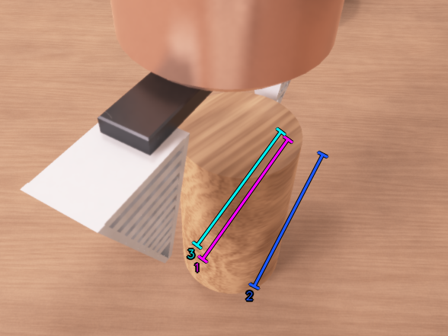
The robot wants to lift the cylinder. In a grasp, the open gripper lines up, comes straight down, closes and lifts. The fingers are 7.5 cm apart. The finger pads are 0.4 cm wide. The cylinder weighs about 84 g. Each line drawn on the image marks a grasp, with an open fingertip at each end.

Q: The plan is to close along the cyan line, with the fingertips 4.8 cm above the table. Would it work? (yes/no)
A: yes
